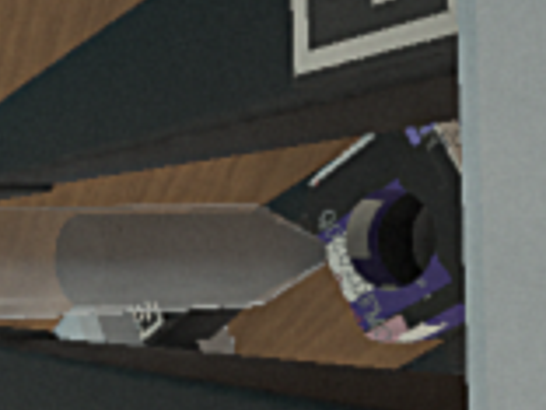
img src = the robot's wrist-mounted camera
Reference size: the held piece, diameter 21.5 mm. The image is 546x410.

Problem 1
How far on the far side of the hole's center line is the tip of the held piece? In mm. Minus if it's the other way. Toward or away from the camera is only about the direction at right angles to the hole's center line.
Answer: 0.5

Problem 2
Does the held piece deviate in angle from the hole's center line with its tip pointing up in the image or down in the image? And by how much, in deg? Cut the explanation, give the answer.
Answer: 1° up

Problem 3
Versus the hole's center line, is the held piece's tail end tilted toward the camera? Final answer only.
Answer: No

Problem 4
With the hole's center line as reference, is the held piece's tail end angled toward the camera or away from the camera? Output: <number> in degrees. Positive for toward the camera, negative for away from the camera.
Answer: -3

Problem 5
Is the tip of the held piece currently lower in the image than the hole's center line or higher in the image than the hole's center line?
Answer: Lower

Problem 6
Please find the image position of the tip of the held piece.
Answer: (321, 252)

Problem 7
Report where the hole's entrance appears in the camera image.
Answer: (388, 239)

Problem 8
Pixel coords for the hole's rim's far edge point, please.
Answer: (345, 240)

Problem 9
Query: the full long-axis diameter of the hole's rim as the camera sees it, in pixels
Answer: 102

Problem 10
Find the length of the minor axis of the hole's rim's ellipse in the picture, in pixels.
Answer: 90

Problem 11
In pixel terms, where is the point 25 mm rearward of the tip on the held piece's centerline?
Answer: (228, 255)

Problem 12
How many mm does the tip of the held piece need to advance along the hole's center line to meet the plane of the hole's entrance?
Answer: 19.8 mm

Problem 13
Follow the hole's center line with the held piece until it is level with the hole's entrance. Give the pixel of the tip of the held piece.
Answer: (386, 251)
